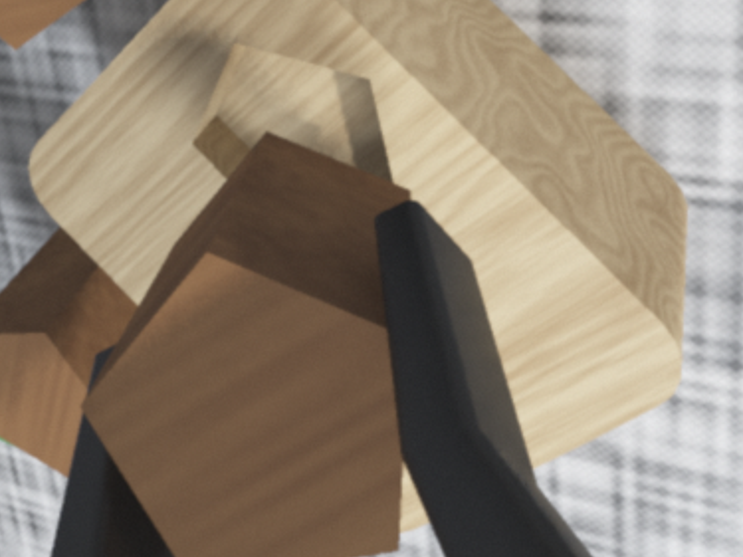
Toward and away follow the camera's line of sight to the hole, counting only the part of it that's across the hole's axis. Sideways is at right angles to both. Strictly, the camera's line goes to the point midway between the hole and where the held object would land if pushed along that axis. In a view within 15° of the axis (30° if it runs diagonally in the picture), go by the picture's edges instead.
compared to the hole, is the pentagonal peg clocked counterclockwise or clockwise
clockwise

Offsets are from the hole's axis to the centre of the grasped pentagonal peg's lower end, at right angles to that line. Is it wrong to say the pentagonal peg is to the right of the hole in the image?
No

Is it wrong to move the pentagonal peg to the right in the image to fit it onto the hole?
Yes

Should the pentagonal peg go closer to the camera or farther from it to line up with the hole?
Closer

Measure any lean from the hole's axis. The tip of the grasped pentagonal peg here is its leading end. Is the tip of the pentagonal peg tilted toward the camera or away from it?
away

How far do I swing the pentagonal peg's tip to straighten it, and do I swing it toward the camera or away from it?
21°, toward the camera

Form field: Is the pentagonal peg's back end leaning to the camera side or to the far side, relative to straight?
The back end leans 21° to the camera side.

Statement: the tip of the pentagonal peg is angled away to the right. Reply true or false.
false

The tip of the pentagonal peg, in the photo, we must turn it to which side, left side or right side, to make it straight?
right
